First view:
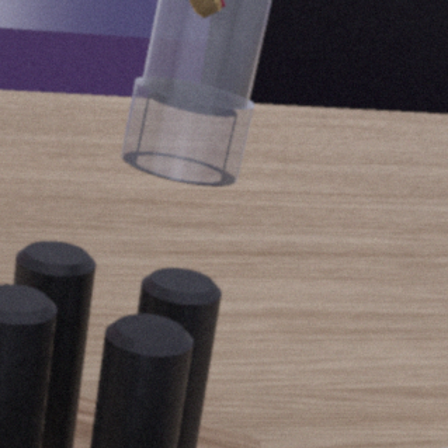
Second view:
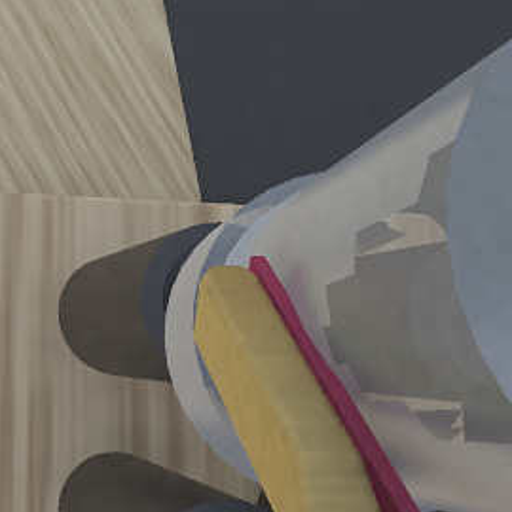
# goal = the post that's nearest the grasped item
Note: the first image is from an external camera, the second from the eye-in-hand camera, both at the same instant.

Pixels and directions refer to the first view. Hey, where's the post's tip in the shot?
(182, 280)

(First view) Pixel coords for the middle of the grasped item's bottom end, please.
(179, 168)

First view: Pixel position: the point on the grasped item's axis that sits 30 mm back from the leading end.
(207, 36)

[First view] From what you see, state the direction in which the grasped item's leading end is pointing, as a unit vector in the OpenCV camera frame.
[-0.21, 0.92, 0.32]

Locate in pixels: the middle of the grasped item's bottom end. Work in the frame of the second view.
(311, 347)

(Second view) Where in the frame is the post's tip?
(228, 304)

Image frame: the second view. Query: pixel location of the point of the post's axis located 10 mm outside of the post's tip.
(254, 301)

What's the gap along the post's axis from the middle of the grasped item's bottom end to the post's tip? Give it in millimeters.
26.4 mm

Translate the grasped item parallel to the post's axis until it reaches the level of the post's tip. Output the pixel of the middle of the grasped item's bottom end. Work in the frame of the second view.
(231, 346)

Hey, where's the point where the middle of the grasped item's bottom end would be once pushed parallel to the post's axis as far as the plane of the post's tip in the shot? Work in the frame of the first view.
(163, 276)

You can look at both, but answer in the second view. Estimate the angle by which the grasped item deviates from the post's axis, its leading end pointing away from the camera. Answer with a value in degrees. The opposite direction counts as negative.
5

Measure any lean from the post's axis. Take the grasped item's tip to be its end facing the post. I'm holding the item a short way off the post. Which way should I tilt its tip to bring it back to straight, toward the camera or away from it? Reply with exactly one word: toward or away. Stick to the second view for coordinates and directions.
toward

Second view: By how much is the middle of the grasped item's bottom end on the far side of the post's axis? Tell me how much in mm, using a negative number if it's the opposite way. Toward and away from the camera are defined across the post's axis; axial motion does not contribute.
-0.3

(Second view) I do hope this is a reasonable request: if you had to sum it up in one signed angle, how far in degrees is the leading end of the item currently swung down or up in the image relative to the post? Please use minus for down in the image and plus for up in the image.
-3°

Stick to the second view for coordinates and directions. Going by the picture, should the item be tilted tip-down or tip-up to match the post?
tip-up
